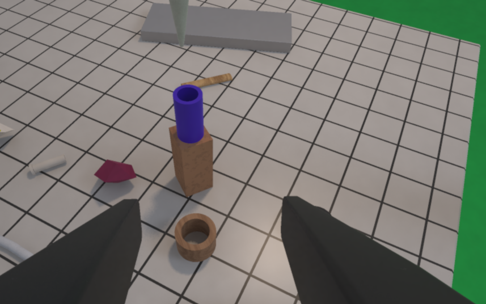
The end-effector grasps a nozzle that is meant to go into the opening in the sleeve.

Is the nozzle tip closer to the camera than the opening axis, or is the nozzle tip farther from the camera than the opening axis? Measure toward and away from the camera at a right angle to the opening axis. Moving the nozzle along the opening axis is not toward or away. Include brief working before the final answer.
Tip at (181, 45), opening at (187, 94)
Gap along the axis ≈ 35.7 mm
Pushed straight in, it lands at (185, 98)
Its miss has a component of 3.8 px closer to the camera
Scale that way ≈ 1.1 px/mm
Offset = 3.8 / 1.1 = 3.5 mm
So: closer
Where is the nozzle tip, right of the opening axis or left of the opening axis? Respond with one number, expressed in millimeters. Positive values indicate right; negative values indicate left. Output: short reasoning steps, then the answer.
Tip at (181, 45), opening at (187, 94)
Gap along the axis ≈ 35.7 mm
Pushed straight in, it lands at (185, 98)
Its miss has a component of 2.1 px left
Scale that way ≈ 1.66 px/mm
Offset = 2.1 / 1.66 = 1.3 mm
So: -1.3
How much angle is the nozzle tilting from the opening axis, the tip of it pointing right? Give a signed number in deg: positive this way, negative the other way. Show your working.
Tip at (181, 45)
20 mm back along its center line: (179, 10)
If it were straight, that would be at (178, 8)
The difference has a component of 0.6 px right
At about 2.1 px/mm, that's 0.6 / 2.1 = 0.3 mm
Its back end leans asin(0.3 / 20) = 1° that way, so its tip points left
So: -1
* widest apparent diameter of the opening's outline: 22 px
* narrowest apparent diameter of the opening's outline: 14 px
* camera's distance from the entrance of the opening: 22.4 cm
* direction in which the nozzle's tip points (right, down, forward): [-0.04, 0.56, 0.83]
